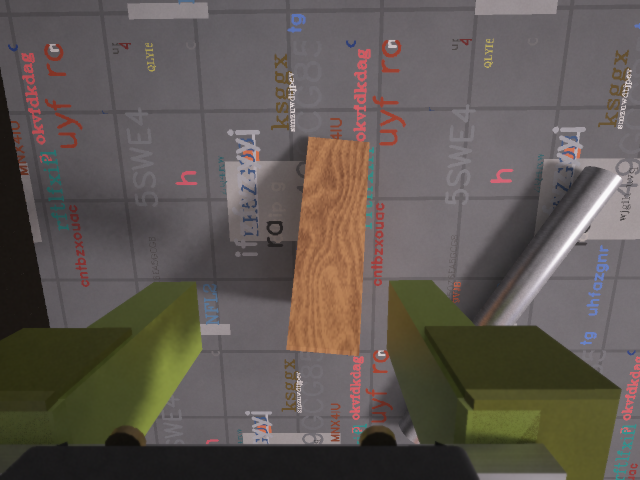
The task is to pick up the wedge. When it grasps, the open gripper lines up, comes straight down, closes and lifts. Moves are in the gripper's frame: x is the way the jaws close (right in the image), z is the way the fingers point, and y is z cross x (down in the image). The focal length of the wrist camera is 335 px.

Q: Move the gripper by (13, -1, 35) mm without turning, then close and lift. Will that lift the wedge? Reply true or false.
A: false

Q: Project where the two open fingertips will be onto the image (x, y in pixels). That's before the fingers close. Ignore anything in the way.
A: (261, 276) and (403, 275)
